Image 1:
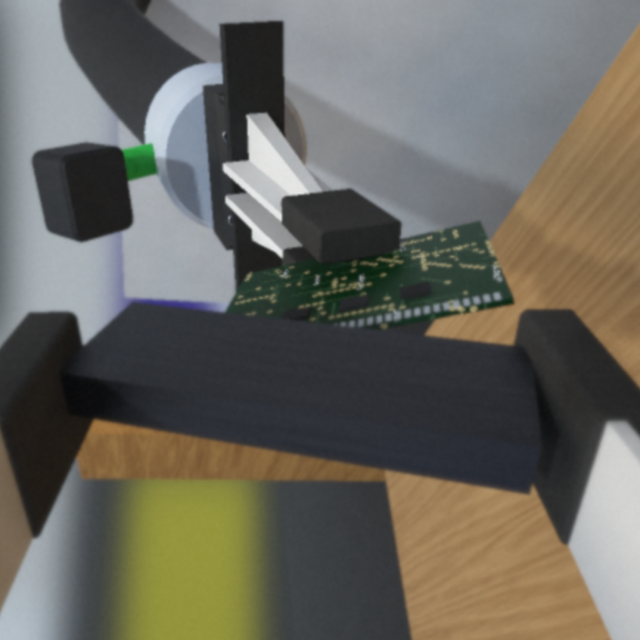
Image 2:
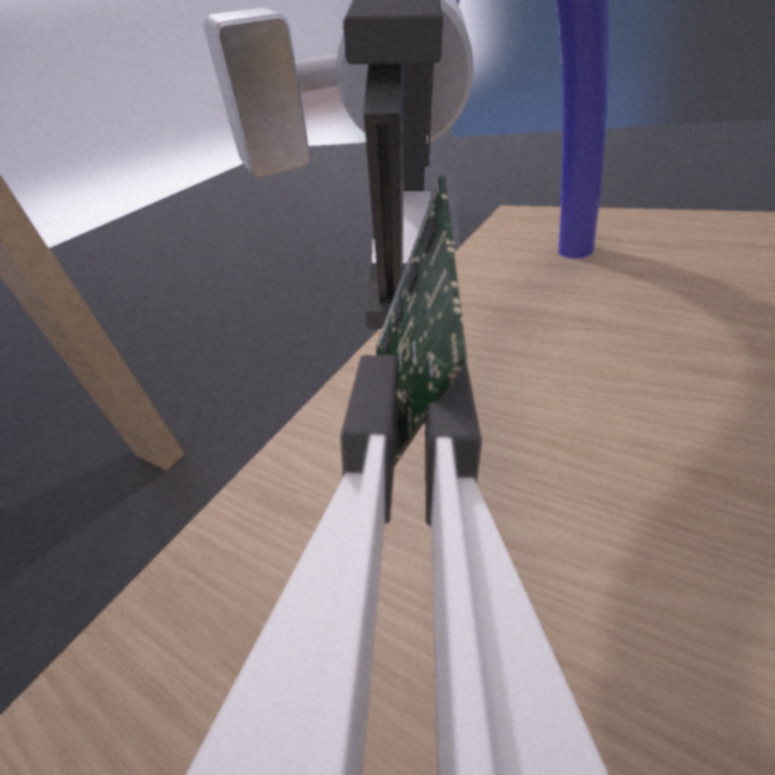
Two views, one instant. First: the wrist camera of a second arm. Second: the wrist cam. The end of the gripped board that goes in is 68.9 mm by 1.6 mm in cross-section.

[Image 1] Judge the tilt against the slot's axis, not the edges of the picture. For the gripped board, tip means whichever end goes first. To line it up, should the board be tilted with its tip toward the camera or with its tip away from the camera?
Tilt it 5° with its tip away from the camera.
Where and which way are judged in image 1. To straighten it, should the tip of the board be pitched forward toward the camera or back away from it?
The tip should be pitched back away from the camera.
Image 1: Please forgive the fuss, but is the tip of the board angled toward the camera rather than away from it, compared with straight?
Yes
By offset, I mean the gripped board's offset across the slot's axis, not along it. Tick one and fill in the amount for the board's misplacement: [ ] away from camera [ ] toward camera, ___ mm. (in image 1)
Away from camera, 4.1 mm
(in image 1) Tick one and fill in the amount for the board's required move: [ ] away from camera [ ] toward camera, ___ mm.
Toward camera, 4.1 mm
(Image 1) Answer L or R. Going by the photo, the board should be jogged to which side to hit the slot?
L
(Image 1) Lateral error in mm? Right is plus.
4.9 mm
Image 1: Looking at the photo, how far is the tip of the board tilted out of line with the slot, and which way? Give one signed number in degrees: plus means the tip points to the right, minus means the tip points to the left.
6°
